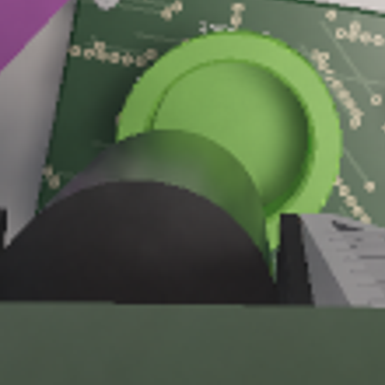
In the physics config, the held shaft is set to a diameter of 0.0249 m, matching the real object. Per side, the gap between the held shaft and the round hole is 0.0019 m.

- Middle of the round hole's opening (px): [229, 145]
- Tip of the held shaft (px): [163, 231]
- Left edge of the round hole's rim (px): [146, 147]
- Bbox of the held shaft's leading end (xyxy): [59, 129, 264, 336]
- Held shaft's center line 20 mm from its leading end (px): [154, 257]
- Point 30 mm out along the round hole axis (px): [224, 168]
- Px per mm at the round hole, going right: 5.8
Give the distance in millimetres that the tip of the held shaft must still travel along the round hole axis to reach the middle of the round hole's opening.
Can't tell exactly when looking along the axis: probably 57 to 84 mm. A look from the side would help.
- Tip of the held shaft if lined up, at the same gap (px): [213, 216]
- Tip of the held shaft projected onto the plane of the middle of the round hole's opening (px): [193, 156]
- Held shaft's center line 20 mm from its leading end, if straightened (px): [150, 264]
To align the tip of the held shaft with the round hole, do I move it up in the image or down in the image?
Up
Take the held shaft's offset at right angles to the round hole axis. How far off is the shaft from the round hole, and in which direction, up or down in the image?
1.7 mm down
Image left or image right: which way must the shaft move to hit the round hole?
Image right
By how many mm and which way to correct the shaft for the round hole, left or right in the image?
6.1 mm right
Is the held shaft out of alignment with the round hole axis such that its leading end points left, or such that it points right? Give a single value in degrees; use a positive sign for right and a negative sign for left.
-1
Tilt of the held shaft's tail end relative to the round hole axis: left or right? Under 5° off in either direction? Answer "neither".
neither
